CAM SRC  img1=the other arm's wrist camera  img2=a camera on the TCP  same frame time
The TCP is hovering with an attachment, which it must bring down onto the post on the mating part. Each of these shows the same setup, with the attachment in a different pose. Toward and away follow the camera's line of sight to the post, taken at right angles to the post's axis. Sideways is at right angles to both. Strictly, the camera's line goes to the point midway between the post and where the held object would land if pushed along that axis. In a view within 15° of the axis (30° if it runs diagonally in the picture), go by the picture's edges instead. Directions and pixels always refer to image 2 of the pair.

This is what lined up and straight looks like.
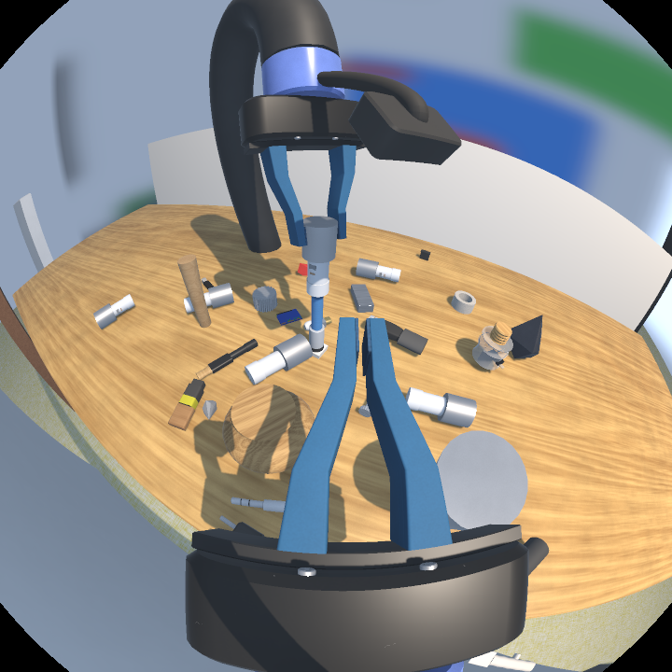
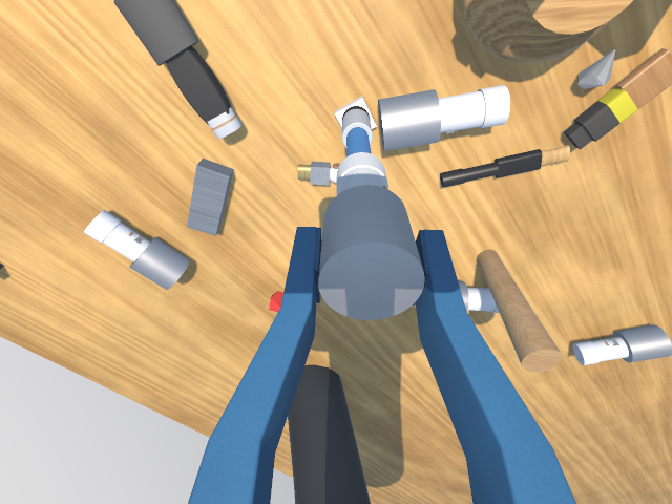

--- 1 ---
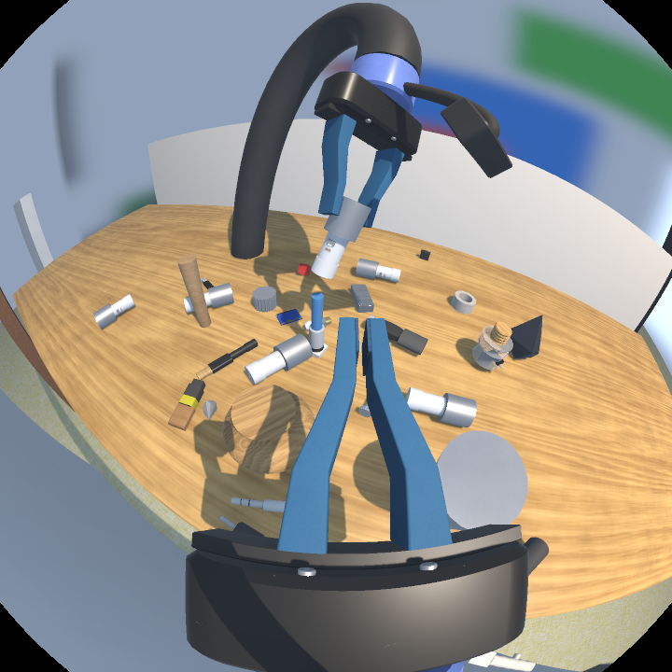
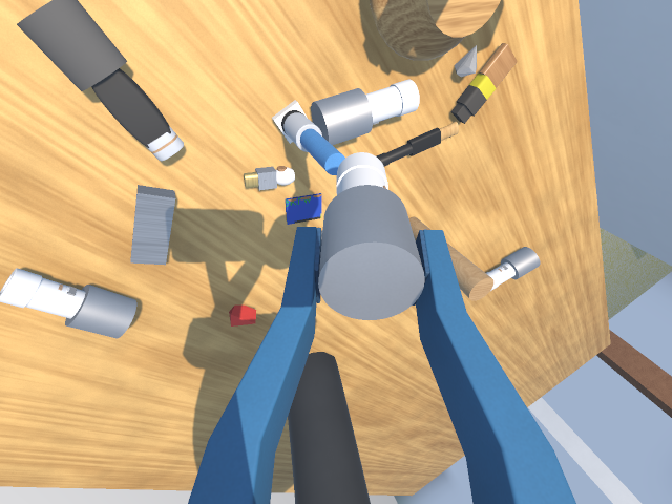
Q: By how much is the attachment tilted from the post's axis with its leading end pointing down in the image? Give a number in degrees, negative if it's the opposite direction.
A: -17
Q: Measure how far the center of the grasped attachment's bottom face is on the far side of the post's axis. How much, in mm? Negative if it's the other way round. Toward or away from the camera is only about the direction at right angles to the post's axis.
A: -5.4
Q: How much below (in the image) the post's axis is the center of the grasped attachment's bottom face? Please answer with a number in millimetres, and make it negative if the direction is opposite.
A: -4.6
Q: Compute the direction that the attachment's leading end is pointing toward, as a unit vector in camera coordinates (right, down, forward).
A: [0.02, -0.61, 0.79]
